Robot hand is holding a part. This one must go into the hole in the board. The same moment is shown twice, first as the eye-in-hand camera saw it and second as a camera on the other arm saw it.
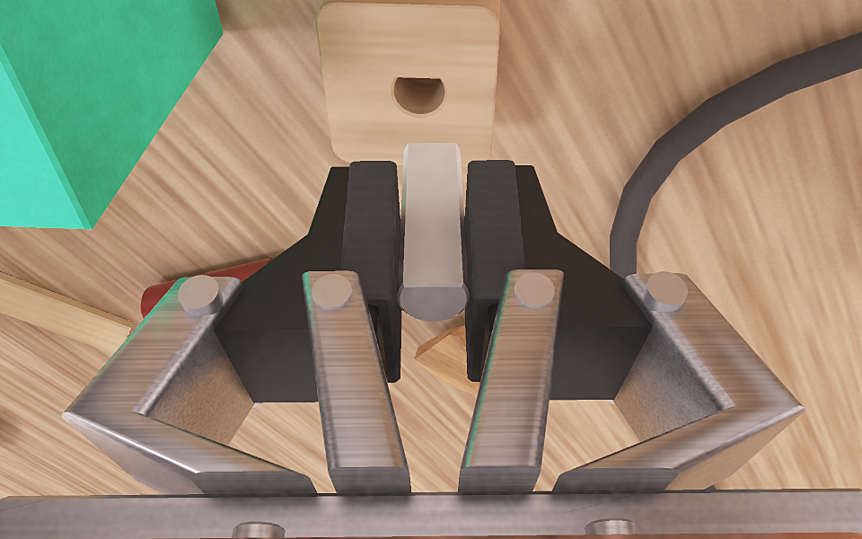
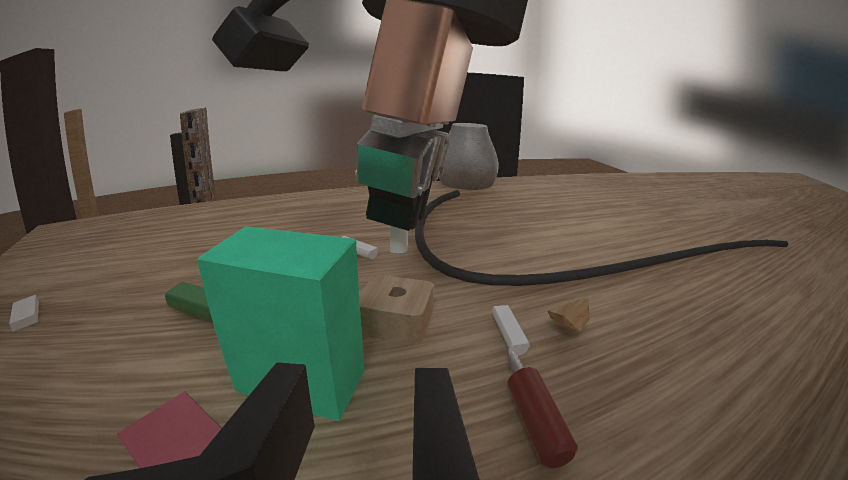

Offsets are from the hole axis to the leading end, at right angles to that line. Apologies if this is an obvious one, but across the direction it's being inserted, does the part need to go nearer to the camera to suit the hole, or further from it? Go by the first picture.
further
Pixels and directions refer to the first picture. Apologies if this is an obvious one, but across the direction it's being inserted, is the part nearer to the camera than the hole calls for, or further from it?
nearer
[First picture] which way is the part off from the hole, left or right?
right
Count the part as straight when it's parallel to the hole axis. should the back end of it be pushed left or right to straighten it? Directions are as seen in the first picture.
left
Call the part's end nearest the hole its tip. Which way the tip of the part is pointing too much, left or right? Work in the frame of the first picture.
It points too much to the left.
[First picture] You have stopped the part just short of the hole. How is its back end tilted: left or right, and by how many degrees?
Right, 4°
